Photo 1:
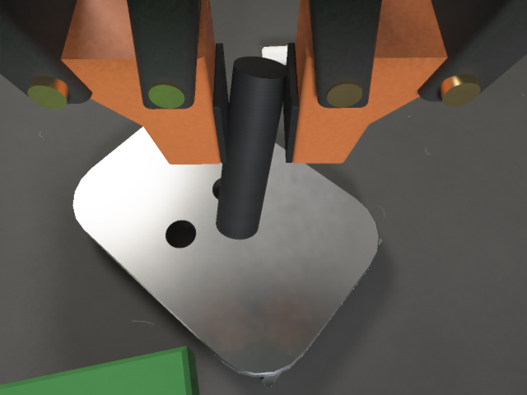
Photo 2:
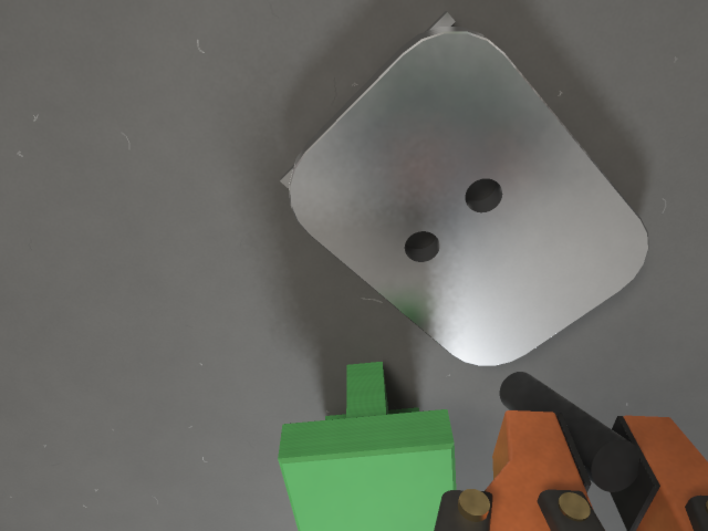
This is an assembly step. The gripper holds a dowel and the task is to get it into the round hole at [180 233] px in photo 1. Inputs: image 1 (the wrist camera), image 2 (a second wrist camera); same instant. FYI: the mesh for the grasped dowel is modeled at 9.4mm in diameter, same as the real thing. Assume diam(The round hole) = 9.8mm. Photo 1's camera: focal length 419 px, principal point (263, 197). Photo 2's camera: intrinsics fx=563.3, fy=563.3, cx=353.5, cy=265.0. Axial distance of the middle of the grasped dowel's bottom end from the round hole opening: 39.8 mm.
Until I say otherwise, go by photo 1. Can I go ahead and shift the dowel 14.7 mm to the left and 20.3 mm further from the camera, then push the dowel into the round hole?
Not yet. Tilt the dowel's rear end 15° to the left and 20° nearer to the camera, pivoting on its leading end. Then make that move, and guide it straight in.

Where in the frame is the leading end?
(237, 224)

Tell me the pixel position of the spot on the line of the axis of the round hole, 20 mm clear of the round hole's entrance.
(168, 205)

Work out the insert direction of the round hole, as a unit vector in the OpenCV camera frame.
[-0.01, 0.47, 0.88]

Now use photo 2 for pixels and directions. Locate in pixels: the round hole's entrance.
(422, 246)

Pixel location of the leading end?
(518, 391)

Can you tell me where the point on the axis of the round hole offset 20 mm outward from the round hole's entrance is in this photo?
(430, 286)

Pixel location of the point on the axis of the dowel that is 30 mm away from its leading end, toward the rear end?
(595, 450)

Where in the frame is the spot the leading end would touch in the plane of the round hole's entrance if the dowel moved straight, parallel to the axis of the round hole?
(483, 295)

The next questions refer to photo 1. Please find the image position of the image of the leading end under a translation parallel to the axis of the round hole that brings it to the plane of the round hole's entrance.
(243, 278)
